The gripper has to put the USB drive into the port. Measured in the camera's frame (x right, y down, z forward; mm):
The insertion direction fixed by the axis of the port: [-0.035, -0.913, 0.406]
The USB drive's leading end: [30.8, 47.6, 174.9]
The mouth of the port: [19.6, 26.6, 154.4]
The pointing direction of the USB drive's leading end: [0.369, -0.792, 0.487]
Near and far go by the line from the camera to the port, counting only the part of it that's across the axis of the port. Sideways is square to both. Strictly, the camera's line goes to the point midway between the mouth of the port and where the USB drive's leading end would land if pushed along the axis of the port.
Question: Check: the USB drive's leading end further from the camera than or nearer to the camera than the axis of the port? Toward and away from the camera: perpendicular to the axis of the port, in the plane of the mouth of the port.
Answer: Further
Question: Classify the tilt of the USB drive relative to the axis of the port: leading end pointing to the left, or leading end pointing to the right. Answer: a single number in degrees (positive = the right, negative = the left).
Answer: 22
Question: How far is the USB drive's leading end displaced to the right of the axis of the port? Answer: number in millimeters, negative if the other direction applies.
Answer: 6
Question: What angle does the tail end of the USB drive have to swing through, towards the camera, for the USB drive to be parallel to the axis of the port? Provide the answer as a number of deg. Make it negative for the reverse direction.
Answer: -11
